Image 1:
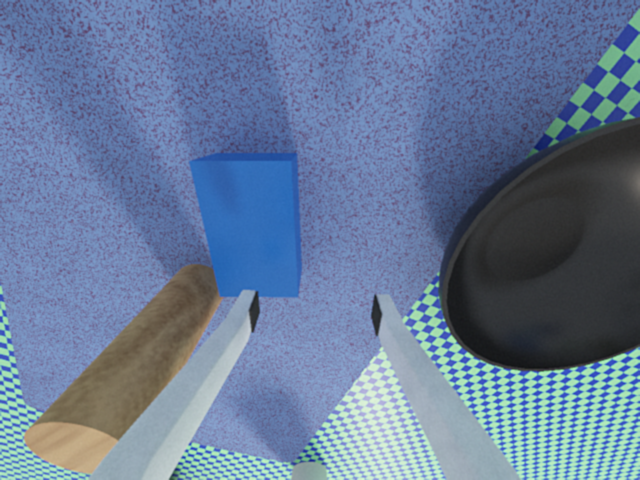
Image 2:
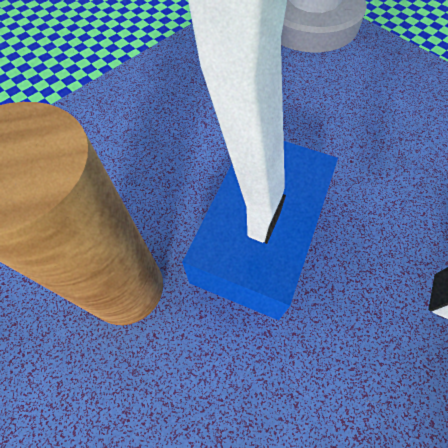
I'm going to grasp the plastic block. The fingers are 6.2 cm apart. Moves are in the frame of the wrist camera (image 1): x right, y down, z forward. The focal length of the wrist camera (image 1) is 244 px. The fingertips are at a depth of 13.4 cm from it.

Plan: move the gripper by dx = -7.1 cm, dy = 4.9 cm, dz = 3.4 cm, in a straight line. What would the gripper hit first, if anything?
The cylinder

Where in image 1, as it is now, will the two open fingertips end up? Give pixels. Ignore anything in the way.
(167, 361) and (258, 363)

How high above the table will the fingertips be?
5.4 cm
